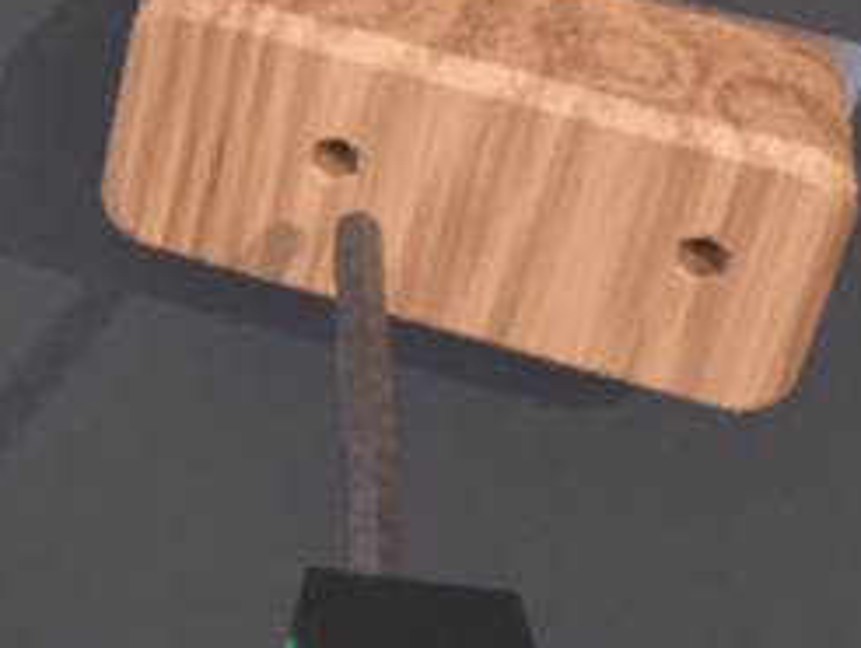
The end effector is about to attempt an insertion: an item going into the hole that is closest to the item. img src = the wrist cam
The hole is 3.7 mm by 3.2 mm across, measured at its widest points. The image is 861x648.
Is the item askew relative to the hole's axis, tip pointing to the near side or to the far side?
near side
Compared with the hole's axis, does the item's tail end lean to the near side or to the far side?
far side
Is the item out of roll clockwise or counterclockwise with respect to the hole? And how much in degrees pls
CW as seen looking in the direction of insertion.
0°
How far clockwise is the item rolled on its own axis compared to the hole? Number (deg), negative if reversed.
0
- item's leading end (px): (357, 227)
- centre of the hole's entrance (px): (334, 160)
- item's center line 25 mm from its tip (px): (371, 507)
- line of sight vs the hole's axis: 35°
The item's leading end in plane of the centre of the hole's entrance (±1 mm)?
no
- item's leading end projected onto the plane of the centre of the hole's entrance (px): (368, 161)
